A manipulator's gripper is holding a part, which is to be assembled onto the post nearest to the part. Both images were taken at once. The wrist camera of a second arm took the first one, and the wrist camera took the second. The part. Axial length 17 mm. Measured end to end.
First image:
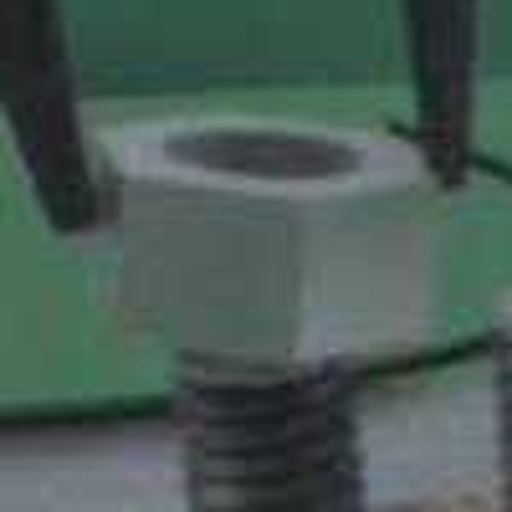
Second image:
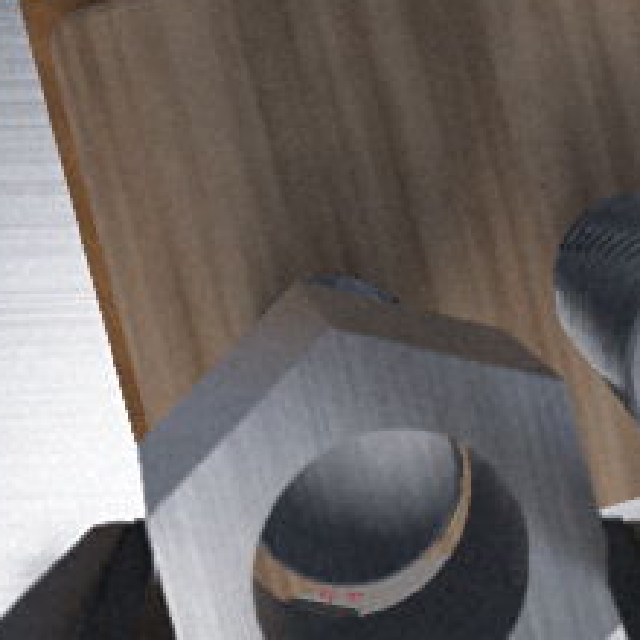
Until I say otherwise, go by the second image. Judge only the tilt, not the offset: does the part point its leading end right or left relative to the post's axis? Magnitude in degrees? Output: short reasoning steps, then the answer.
Leading end at x=351, y=491
10 mm back along its center line: x=374, y=536
If it were straight, that would be at x=357, y=537
The difference has a component of 17.2 px right
At about 13.02 px/mm, that's 17.2 / 13.02 = 1.3 mm
Its rear end leans asin(1.3 / 10) = 7° that way, so its leading end points left
So: 7 degrees left
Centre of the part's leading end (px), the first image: x=258, y=312
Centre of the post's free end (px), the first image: x=261, y=343
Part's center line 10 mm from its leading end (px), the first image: x=262, y=219
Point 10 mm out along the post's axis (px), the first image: x=252, y=251
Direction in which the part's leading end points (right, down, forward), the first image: [-0.12, 0.93, 0.34]
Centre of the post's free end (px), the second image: x=349, y=477
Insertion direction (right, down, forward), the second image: [-0.07, 0.00, 1.00]
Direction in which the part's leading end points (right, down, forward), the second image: [-0.20, 0.01, 0.98]
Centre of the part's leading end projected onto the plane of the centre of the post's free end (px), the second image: x=349, y=477
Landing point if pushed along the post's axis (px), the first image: x=261, y=343
